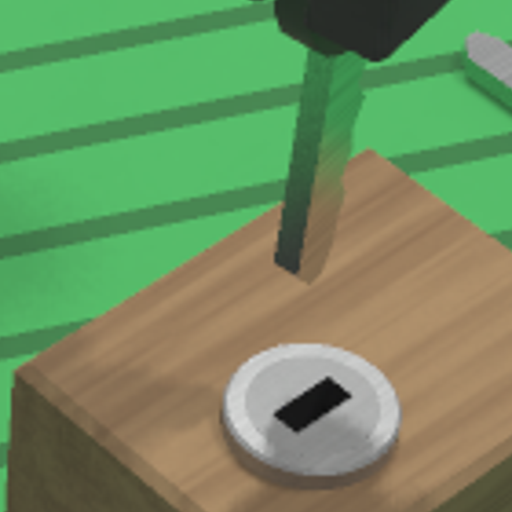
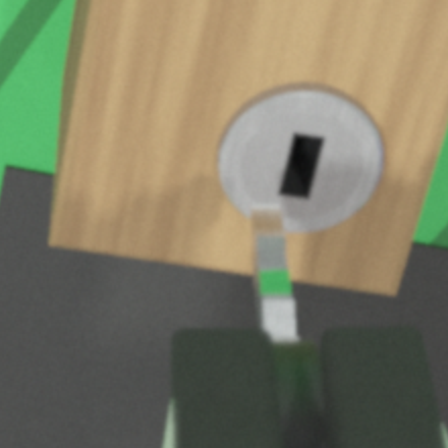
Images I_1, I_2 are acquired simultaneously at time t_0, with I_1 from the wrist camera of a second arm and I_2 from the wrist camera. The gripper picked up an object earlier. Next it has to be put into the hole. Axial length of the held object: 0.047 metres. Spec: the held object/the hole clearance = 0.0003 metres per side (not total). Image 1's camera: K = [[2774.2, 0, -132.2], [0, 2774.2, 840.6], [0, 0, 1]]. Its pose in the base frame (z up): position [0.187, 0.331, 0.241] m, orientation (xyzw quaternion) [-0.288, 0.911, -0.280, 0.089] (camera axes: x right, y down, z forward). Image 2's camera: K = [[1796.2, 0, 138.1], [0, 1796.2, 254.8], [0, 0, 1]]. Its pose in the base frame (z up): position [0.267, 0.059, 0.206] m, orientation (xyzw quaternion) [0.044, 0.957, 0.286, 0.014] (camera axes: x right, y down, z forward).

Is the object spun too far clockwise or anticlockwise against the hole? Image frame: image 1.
anticlockwise
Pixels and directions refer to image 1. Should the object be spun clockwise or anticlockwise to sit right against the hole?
clockwise
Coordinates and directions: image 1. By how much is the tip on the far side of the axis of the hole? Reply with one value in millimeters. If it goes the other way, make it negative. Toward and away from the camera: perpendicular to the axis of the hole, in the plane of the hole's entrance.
4.1
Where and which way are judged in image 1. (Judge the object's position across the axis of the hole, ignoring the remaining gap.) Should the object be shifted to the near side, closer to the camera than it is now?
Yes
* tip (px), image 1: (303, 272)
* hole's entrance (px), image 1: (312, 405)
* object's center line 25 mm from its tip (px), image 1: (340, 59)
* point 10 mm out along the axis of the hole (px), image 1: (326, 331)
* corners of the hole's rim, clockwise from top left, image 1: (271, 414), (328, 376), (353, 396), (296, 434)
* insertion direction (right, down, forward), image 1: [0.00, 0.56, 0.83]
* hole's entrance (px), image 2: (301, 166)
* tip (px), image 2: (264, 213)
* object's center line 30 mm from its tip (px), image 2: (285, 402)
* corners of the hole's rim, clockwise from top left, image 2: (293, 132), (325, 136), (309, 199), (277, 194)
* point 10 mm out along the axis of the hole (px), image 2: (308, 216)
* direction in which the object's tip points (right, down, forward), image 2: [0.00, -0.55, 0.84]
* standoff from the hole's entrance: 12.9 mm
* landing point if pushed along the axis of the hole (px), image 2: (257, 148)
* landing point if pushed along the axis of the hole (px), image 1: (286, 369)
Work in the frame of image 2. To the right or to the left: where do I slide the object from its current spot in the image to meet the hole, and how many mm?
To the right, 4.3 mm
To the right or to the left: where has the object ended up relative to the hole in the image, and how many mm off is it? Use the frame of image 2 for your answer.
To the left, 4.3 mm
